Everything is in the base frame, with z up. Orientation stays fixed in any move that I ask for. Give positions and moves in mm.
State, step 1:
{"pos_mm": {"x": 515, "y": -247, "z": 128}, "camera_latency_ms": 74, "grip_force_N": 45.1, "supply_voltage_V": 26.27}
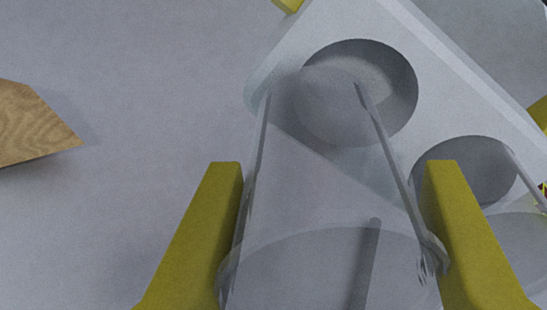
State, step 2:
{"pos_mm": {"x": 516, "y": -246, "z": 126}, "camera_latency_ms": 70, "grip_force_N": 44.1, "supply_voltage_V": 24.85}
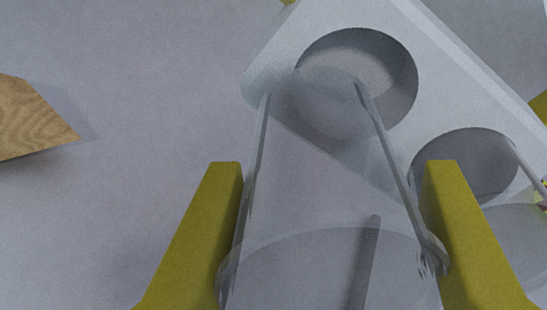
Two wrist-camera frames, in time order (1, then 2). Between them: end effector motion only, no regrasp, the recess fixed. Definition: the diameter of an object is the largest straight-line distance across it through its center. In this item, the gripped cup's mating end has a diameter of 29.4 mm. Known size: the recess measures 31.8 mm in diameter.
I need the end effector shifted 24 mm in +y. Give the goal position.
{"x": 516, "y": -222, "z": 126}
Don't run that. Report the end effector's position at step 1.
{"x": 515, "y": -247, "z": 128}
